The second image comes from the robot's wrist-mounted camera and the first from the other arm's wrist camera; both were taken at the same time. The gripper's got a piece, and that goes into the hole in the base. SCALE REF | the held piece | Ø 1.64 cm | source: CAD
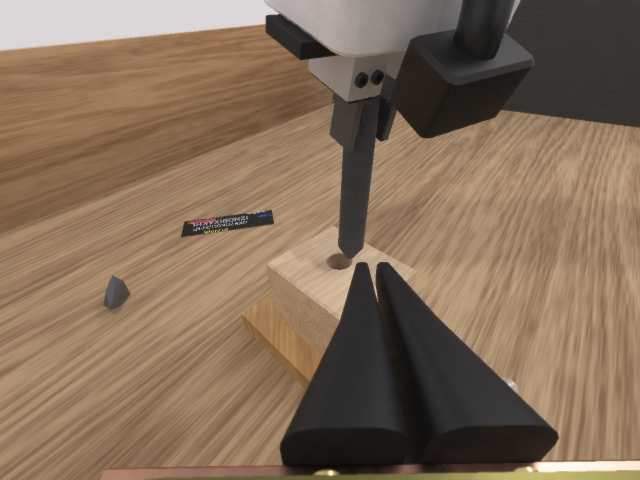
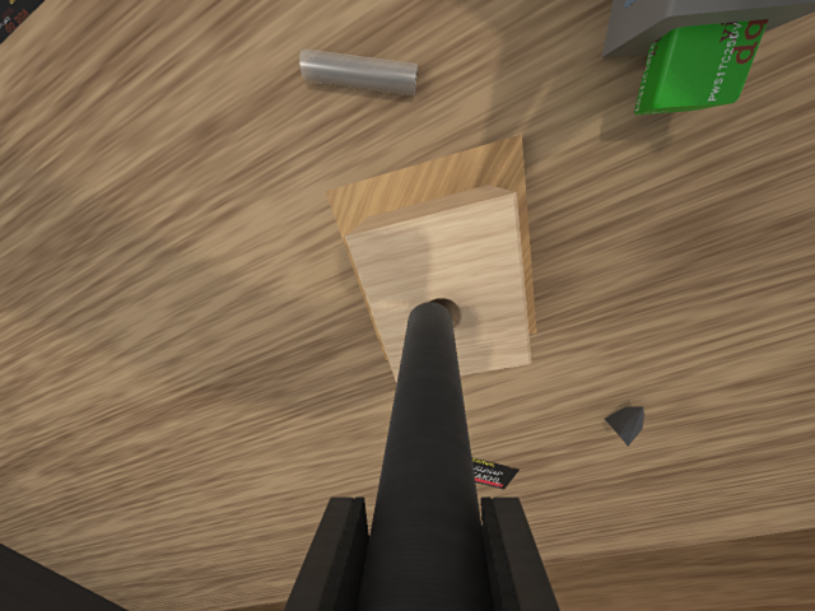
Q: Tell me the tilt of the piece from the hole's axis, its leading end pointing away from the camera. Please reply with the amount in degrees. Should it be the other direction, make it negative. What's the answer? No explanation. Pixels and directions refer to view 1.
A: 1
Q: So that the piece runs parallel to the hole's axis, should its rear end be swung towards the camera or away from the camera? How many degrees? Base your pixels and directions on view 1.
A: Away, 1°
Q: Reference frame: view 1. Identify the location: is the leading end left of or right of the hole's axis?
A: Right
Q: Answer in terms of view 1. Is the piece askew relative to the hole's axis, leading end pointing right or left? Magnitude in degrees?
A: Left, 3°
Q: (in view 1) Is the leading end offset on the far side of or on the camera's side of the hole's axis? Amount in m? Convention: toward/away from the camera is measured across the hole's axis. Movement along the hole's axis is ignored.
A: Camera's side, 0.0020 m
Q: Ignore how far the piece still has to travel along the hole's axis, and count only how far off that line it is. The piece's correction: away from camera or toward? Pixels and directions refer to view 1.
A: Away from the camera.
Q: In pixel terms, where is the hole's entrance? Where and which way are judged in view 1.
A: (339, 260)
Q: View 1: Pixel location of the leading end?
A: (349, 256)
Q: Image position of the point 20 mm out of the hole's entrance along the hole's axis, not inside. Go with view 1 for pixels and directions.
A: (339, 236)
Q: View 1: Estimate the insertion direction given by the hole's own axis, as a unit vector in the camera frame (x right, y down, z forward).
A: [0.03, 0.81, 0.58]
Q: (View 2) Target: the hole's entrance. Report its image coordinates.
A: (440, 317)
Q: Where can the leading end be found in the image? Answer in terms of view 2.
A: (430, 311)
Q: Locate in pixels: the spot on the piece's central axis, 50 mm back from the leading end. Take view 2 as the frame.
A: (428, 397)
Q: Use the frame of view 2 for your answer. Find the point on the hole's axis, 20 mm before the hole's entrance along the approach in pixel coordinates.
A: (443, 343)
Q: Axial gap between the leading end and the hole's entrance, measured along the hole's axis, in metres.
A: 0.0053 m
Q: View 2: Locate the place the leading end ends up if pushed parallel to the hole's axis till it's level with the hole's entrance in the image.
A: (430, 305)
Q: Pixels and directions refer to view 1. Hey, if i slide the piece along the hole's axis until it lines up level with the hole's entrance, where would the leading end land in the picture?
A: (349, 262)
